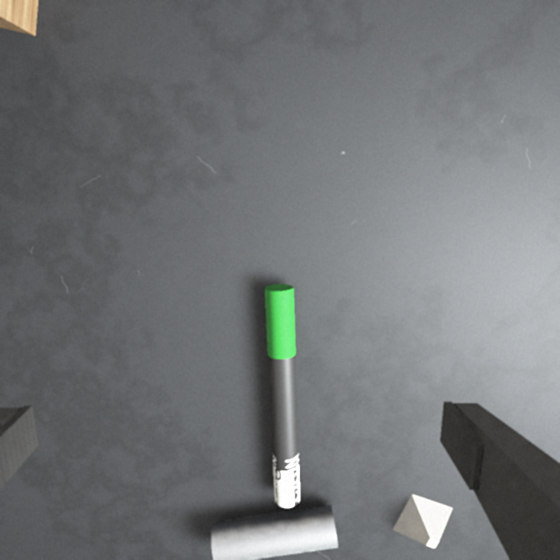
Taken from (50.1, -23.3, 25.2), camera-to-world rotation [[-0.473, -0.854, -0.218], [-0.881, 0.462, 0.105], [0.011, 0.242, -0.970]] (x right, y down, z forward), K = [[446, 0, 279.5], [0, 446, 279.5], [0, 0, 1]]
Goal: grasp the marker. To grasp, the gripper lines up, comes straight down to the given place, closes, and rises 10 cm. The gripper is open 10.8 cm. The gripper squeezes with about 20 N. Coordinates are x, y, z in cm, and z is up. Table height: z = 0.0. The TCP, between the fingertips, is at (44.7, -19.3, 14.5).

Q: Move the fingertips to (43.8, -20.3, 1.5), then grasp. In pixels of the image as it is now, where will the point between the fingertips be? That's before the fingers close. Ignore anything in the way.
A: (280, 297)

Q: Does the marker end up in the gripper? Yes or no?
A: No
